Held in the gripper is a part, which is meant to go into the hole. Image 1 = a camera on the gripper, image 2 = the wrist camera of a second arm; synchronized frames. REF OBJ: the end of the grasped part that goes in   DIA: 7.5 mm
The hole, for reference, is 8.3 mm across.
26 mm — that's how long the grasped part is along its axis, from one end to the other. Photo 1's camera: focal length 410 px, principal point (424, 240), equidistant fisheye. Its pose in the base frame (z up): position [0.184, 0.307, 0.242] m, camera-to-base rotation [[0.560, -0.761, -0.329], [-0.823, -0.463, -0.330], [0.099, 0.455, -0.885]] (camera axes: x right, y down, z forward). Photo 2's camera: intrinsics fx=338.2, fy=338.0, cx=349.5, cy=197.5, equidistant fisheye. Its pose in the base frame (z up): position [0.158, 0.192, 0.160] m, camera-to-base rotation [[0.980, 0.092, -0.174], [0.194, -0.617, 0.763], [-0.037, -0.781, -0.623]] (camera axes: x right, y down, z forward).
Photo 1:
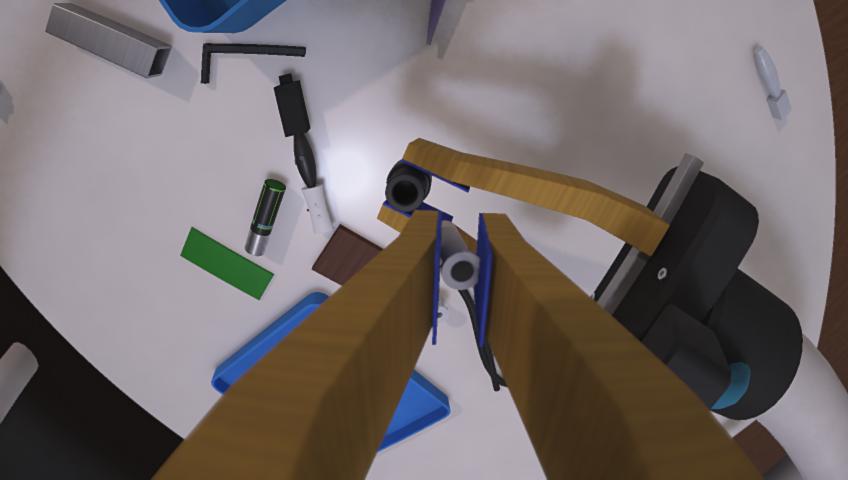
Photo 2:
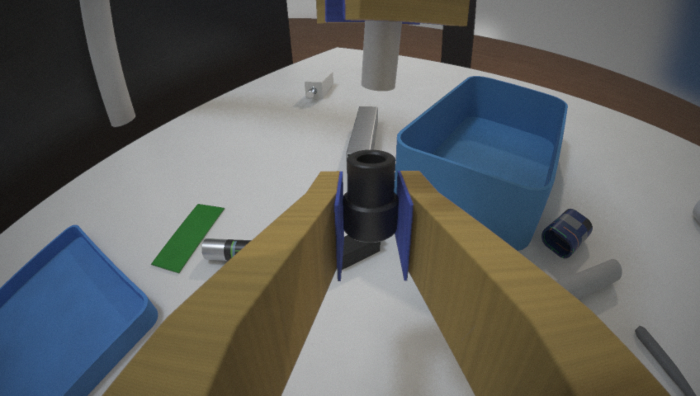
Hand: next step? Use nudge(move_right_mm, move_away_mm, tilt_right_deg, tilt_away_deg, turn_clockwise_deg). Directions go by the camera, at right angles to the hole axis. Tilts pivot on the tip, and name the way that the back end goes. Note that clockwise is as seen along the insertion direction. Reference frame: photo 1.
nudge(-14.9, -2.5, -10, 1, 0)
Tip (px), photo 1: (444, 232)
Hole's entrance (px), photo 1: (404, 193)
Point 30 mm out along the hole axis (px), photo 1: (393, 222)
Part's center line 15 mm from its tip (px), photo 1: (454, 253)
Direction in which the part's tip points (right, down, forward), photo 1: [-0.12, -0.38, 0.92]
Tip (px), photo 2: (378, 85)
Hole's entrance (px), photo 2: (371, 157)
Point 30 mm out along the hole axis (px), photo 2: (371, 50)
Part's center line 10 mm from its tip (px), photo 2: (381, 41)
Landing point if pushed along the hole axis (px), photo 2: (376, 180)
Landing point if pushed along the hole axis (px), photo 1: (445, 208)
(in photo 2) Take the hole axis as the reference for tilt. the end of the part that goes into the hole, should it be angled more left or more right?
right
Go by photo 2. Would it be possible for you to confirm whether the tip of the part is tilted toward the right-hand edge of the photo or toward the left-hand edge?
It is tilted toward the left-hand edge.
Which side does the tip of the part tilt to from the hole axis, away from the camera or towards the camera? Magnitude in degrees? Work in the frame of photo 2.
10 deg away
